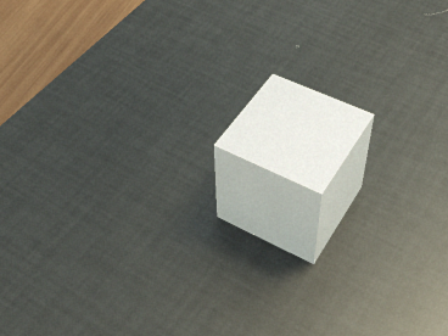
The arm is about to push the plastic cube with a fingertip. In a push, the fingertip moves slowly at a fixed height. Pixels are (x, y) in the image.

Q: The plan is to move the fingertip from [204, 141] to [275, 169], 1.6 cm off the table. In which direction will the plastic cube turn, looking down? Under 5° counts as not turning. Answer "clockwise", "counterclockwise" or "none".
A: none
